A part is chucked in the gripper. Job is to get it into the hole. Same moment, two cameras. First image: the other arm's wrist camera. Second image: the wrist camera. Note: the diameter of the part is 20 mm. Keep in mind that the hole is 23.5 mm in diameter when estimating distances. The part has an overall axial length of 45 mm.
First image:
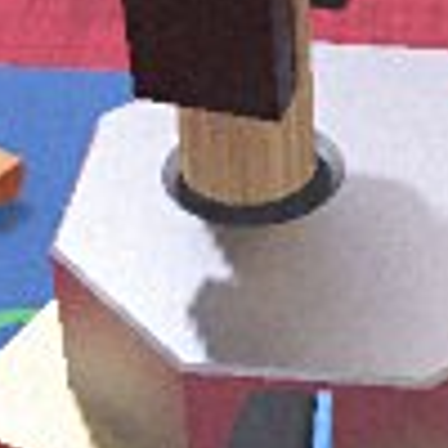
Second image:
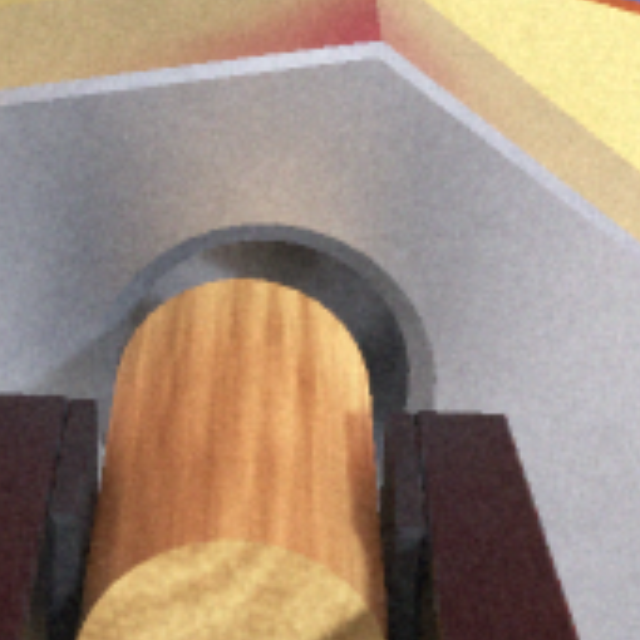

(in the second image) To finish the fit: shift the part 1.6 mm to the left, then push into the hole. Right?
Not yet. That move goes the wrong way. Shift the part 1.6 mm to the right. Then guide it straight in.
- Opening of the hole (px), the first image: (253, 170)
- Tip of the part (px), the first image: (248, 163)
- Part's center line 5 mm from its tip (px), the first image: (246, 136)
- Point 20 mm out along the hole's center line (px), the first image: (246, 58)
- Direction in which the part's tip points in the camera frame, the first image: [0.00, 0.77, 0.64]
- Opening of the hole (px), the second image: (262, 389)
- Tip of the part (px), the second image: (242, 399)
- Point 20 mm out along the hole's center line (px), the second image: (260, 497)
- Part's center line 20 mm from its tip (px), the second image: (238, 510)
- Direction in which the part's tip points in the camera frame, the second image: [0.01, -0.48, 0.88]
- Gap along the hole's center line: 2.4 mm
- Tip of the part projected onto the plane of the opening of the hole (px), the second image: (242, 388)
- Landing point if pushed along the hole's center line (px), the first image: (249, 176)
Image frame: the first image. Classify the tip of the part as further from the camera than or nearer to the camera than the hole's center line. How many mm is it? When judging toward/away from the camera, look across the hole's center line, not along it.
1.5 mm nearer
